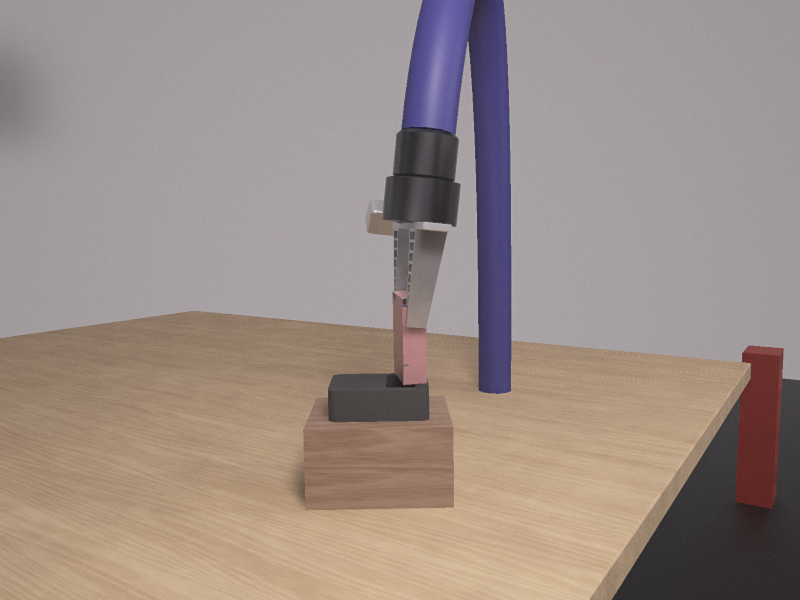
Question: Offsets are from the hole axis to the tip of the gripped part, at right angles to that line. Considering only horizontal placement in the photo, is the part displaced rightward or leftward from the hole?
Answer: It's displaced rightward.
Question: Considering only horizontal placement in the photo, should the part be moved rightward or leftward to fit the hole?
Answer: It should be moved leftward.
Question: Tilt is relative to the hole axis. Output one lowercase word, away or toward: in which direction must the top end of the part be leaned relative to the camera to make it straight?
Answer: away
